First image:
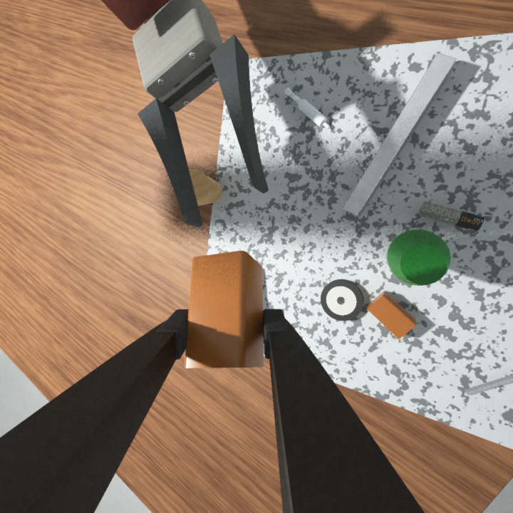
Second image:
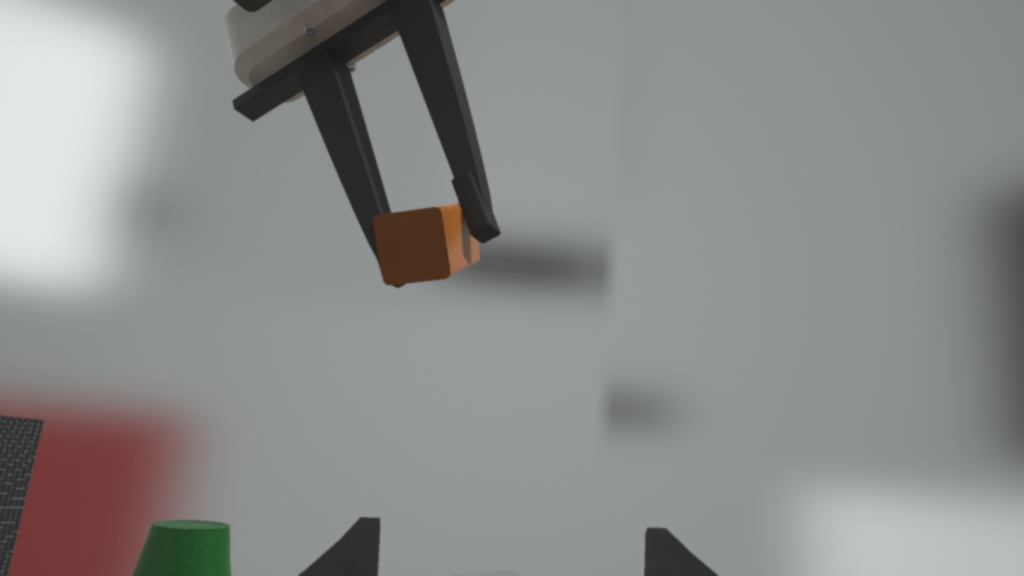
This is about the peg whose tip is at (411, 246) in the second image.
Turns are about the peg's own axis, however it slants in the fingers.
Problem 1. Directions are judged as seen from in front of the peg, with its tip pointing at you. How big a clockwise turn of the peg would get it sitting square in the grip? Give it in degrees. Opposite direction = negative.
-20
